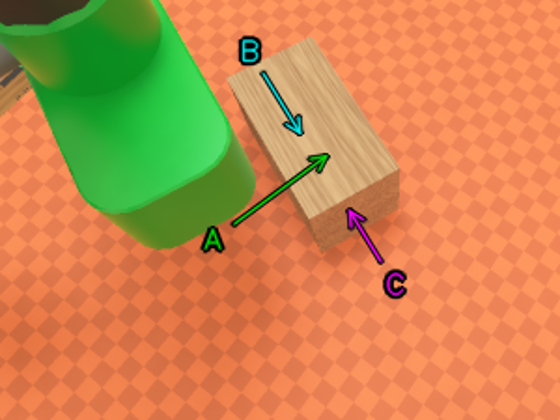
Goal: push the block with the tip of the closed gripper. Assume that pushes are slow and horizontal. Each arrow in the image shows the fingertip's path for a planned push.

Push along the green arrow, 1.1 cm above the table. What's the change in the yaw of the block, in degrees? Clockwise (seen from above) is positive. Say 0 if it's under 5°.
0
